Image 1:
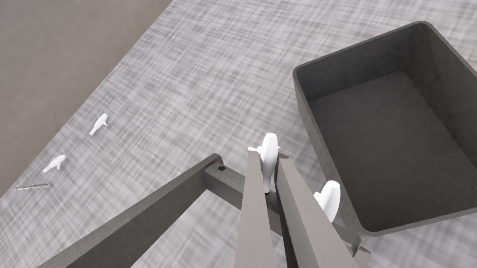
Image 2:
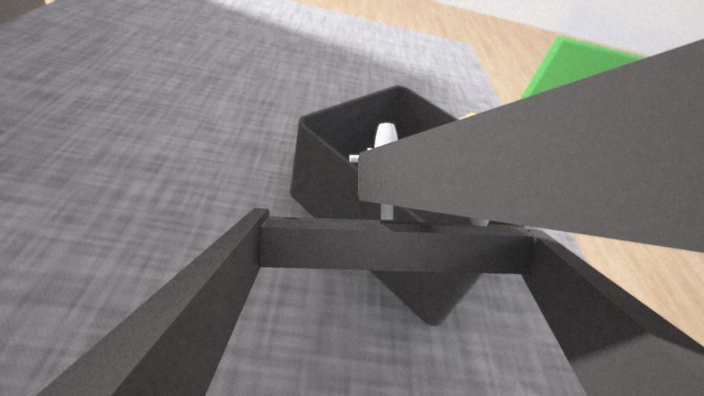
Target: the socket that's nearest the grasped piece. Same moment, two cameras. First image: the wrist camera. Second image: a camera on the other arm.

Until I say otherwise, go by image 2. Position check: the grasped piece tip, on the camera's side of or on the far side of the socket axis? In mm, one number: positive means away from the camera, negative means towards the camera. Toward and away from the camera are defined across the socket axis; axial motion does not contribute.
0.0
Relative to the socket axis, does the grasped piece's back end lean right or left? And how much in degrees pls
3.1 deg left
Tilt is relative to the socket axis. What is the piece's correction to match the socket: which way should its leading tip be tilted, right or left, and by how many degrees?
Left, 3.1 degrees
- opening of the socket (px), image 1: [265, 191]
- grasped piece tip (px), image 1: [265, 190]
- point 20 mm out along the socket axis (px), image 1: [268, 162]
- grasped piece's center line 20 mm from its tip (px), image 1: [268, 159]
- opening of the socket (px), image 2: [387, 221]
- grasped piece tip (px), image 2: [387, 219]
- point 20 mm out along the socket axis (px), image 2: [389, 166]
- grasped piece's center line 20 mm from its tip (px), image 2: [386, 164]
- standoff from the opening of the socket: 0.9 mm
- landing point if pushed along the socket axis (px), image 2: [387, 221]
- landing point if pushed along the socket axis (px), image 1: [265, 191]
